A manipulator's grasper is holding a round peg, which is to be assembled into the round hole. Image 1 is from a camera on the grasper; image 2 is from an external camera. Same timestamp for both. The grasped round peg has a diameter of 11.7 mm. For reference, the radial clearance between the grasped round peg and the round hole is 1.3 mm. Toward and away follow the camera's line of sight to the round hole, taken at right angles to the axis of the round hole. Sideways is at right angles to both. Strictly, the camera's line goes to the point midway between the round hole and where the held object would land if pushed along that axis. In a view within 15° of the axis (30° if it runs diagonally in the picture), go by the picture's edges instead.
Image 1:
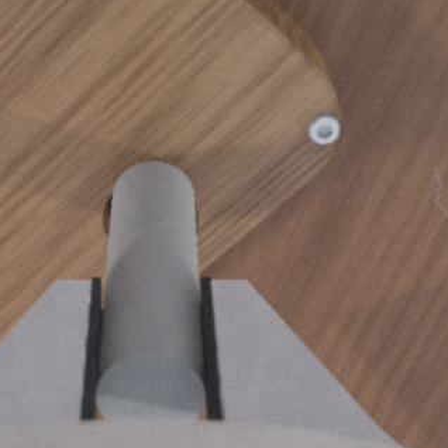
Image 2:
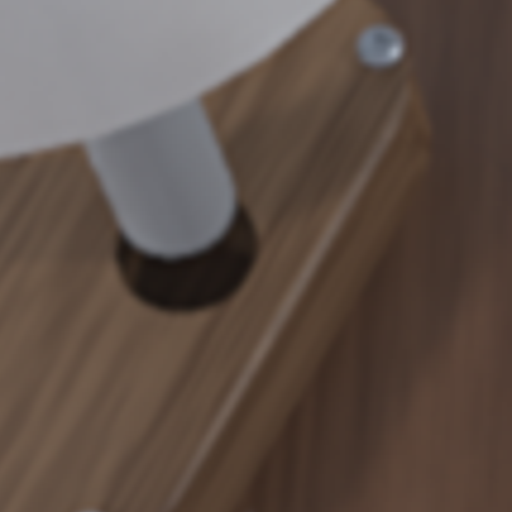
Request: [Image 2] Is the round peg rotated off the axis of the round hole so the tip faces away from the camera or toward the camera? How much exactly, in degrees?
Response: 0 degrees

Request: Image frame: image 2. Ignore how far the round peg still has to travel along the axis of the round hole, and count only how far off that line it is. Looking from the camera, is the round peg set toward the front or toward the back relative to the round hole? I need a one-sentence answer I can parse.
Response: It is set toward the back.

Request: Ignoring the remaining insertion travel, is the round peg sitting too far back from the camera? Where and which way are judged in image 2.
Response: Yes.

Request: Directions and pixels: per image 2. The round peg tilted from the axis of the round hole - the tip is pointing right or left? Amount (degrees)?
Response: 0 degrees
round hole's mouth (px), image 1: [150, 219]
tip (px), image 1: [153, 196]
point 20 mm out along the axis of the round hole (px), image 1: [150, 307]
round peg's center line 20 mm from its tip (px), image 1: [152, 282]
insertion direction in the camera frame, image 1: [0.00, -0.41, 0.91]
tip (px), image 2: [176, 203]
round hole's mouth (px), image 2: [187, 249]
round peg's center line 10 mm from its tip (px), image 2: [155, 153]
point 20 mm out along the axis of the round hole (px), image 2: [146, 150]
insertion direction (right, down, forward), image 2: [0.03, 0.39, 0.92]
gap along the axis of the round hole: 1.2 mm
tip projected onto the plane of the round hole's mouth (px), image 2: [178, 208]
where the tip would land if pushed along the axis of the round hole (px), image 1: [153, 192]
